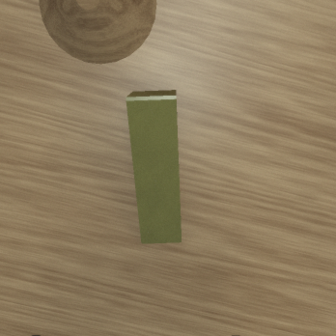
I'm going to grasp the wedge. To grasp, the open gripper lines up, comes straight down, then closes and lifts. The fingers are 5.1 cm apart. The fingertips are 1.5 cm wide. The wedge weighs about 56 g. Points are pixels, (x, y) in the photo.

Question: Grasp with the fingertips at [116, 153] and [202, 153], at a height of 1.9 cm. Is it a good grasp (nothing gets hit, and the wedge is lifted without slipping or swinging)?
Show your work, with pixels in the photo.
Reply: Way in: clear.
The fingers overlap it by 1.3 cm from their tips.
Width at the pads: 2.6 cm
Once gripped, the pads press on it head-on.
Weight: about 56 g
Center of mass: [156, 151], 0.1 cm horizontally from the middle of where it's gripped
The pads can hold that.
Answer: Yes.
